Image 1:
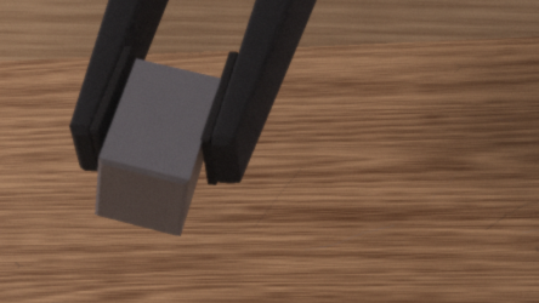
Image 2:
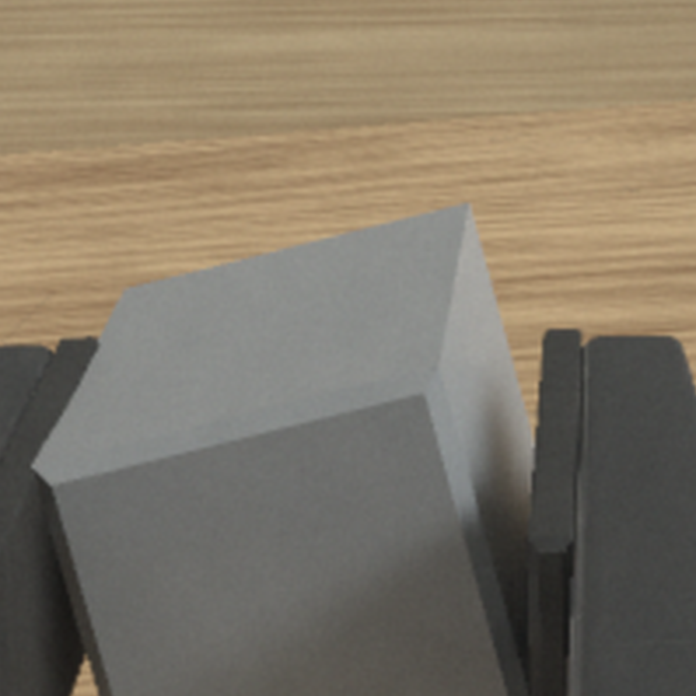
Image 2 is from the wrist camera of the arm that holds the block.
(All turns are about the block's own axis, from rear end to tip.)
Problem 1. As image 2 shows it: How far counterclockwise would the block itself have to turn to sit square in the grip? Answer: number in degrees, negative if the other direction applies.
-13

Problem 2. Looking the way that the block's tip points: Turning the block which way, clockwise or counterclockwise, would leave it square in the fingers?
Clockwise

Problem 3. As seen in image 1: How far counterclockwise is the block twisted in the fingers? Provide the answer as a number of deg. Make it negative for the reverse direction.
-13

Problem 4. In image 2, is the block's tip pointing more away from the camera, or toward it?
Away
